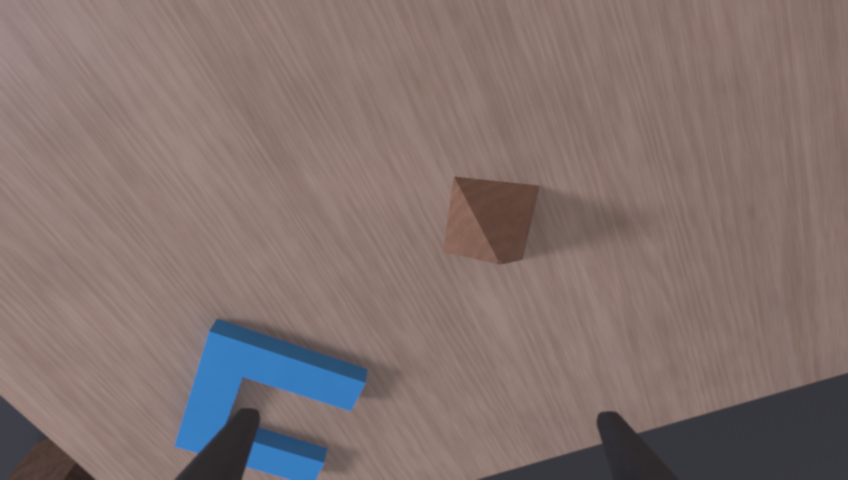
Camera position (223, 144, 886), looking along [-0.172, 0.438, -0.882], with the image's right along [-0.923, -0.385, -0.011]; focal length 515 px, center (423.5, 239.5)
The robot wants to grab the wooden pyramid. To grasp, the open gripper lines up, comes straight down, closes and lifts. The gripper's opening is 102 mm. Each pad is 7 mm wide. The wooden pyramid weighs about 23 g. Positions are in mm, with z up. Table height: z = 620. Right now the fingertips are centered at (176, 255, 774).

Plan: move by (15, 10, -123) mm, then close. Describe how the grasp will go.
A finger hits the wooden pyramid on the way in.

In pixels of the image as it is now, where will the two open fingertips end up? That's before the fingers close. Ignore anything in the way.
(296, 236) and (493, 237)

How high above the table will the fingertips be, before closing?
30 mm

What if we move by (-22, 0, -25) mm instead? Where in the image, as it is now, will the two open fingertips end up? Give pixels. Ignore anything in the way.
(341, 378) and (630, 380)

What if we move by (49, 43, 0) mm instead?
(80, 459) and (395, 462)

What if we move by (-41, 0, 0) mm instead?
(386, 452) and (709, 455)

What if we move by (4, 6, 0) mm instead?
(241, 423) and (574, 426)

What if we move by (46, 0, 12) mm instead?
(81, 400) and (461, 403)

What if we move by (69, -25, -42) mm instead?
(112, 208) and (421, 209)

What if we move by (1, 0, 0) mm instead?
(257, 414) and (594, 417)
